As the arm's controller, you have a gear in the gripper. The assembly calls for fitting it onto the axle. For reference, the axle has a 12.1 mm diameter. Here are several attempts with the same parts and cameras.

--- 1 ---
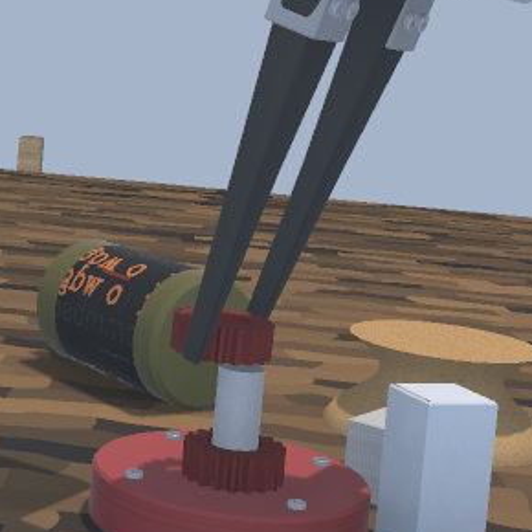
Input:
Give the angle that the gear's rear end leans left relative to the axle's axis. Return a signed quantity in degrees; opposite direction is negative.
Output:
-2.1
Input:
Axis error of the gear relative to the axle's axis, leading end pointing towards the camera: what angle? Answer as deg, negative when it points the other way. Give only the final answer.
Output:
-1.0
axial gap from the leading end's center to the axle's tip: 2.6 mm

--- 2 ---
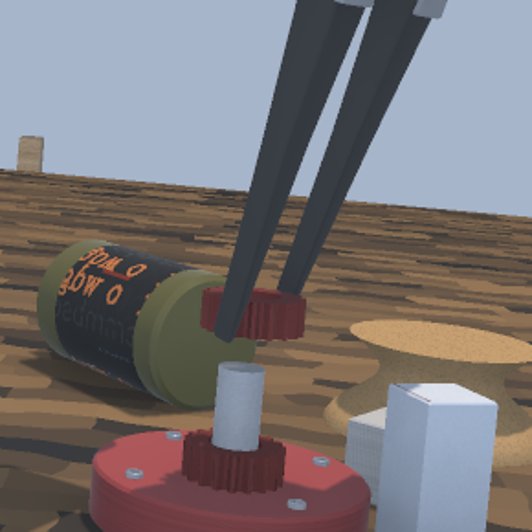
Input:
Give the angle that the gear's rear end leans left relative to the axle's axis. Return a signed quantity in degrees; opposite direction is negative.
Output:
+0.8
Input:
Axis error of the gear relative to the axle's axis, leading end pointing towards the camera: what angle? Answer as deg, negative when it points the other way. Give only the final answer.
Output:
+1.1
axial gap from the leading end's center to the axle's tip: 10.6 mm

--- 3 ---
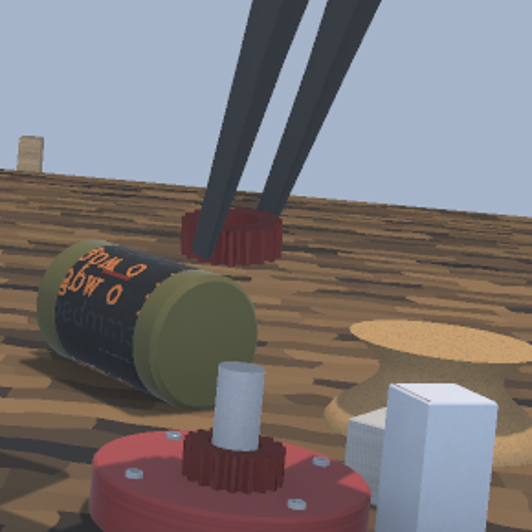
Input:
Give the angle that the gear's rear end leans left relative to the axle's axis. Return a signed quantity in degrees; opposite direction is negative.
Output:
+3.7
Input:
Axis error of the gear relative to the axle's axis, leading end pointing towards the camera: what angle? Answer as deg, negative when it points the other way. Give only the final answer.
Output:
-8.0
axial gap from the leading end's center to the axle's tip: 28.9 mm

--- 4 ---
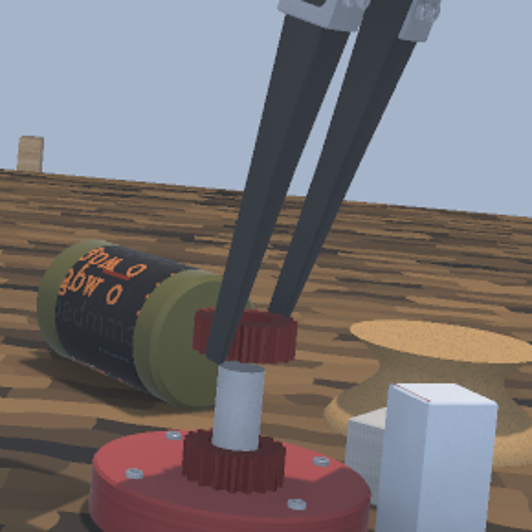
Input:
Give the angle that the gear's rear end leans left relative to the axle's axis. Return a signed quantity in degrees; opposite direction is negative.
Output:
0.0
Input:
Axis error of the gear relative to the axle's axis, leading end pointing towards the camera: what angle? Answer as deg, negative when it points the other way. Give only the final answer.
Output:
0.0
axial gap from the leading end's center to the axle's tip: 4.0 mm

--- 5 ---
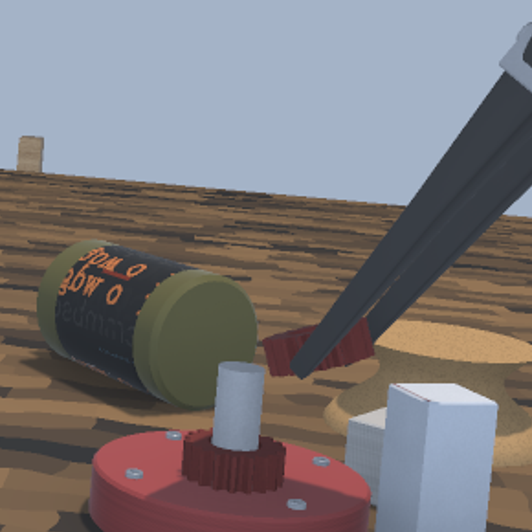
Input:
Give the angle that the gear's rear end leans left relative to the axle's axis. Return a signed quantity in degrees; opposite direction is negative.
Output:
+18.7
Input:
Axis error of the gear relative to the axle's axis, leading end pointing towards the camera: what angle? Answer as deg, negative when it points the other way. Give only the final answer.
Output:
+6.3
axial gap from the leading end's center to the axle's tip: 5.1 mm

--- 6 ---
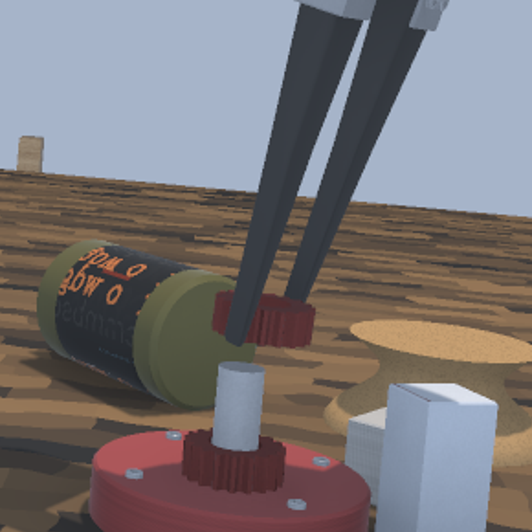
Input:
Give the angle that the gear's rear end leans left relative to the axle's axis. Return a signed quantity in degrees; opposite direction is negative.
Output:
-2.8
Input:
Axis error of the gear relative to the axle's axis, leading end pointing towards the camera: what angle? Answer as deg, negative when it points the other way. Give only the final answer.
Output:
-0.5
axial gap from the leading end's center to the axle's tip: 7.1 mm

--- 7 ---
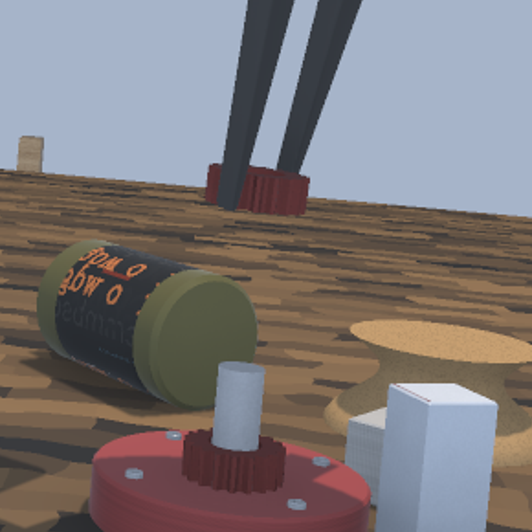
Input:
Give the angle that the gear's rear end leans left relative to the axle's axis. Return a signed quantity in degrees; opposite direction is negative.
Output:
-2.4
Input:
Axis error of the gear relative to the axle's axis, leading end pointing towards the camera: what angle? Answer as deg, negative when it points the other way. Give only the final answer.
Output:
-1.2
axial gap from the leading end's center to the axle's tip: 42.1 mm

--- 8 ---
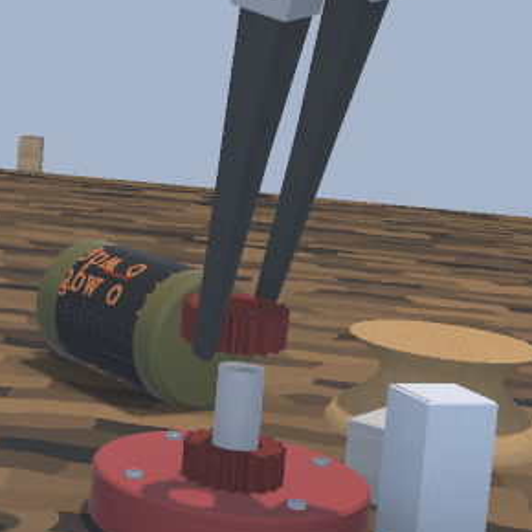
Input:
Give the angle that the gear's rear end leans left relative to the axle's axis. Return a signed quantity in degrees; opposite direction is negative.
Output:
-0.9
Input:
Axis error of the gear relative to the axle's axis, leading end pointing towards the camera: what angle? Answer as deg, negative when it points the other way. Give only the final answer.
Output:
-4.5
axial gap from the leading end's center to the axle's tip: 9.6 mm
